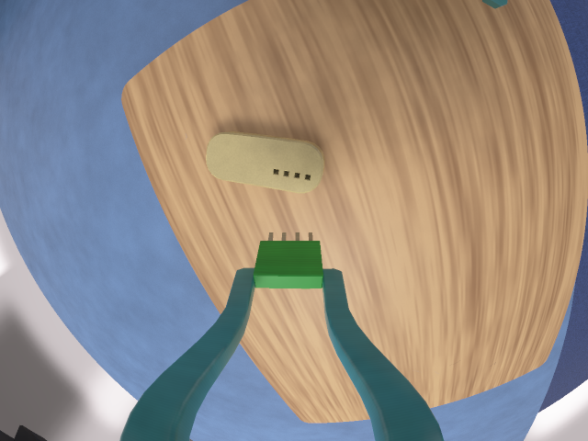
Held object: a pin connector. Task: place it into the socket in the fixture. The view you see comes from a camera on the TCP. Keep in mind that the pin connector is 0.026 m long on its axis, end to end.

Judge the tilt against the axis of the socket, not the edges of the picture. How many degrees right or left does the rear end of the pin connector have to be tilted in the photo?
9° left.

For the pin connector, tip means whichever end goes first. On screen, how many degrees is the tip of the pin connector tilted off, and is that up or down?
10°, up

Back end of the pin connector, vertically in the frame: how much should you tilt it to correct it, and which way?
10°, up

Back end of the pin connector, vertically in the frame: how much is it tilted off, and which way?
10°, down

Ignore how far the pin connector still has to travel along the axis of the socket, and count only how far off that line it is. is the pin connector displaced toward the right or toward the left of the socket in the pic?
toward the right

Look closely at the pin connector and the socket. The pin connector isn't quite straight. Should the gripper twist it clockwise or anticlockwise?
clockwise

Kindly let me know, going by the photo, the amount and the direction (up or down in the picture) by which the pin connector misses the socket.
Down, 18.2 mm

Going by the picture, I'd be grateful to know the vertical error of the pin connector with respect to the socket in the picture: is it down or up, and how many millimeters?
Down, 18.2 mm

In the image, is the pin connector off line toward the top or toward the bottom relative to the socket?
Toward the bottom
